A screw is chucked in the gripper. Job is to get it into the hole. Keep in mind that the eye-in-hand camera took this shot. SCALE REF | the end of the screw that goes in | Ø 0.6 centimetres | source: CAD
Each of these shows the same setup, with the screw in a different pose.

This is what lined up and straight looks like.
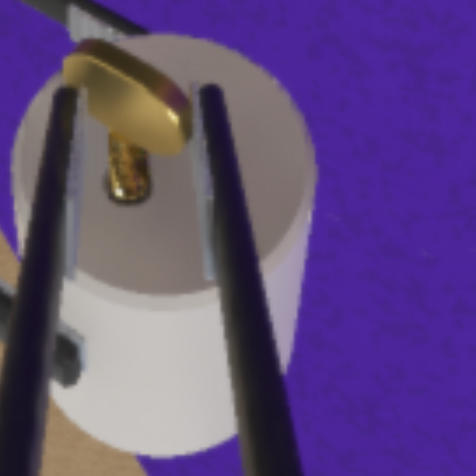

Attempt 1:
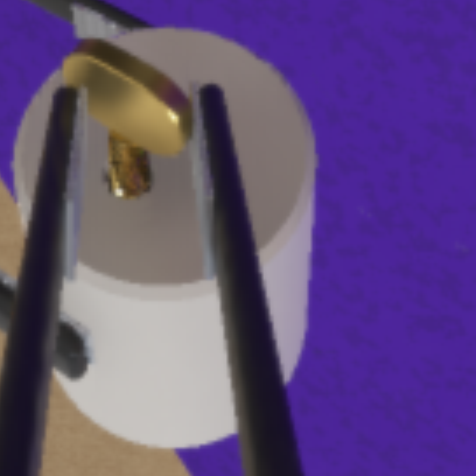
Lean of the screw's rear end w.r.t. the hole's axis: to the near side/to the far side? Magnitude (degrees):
0 degrees

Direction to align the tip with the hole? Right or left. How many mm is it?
Right, 0.1 mm

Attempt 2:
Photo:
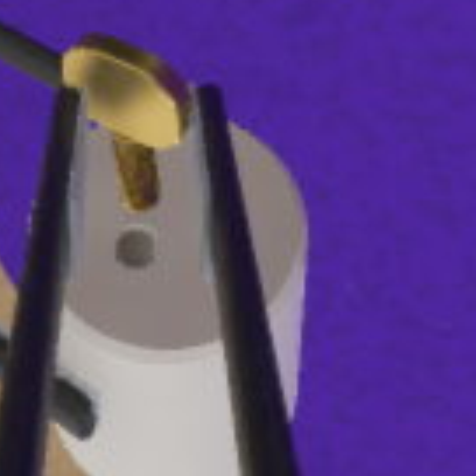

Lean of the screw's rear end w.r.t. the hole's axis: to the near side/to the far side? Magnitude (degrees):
Far side, 8 degrees

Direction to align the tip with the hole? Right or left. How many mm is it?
Left, 1.2 mm

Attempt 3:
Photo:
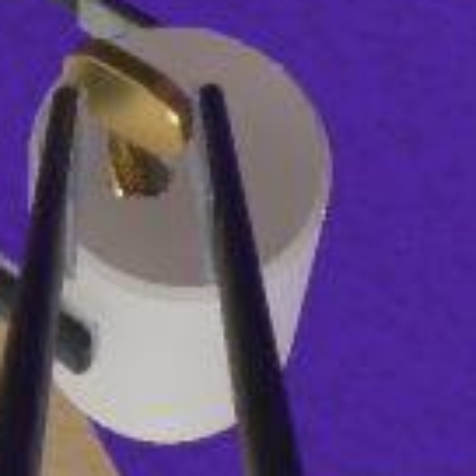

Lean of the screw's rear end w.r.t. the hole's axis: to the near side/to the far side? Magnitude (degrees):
Far side, 1 degree

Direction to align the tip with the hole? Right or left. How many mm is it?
Right, 2.6 mm
